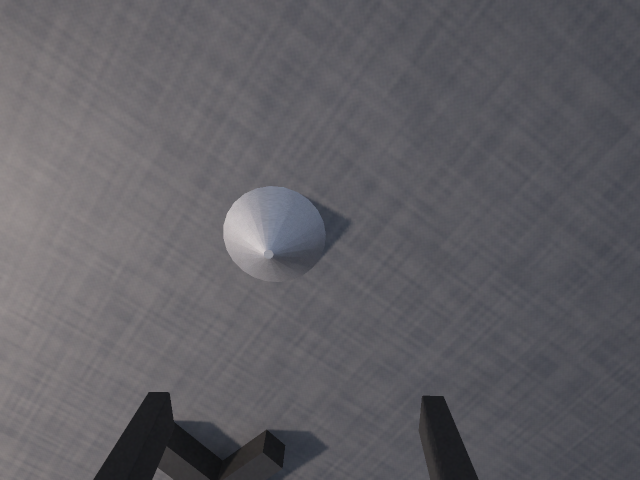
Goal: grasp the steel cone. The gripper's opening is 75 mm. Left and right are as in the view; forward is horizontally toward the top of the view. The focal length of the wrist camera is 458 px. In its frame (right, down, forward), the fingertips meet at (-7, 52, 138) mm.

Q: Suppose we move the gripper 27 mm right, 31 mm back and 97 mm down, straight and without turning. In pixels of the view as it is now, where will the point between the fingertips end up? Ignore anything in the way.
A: (362, 327)

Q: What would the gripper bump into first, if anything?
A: Nothing
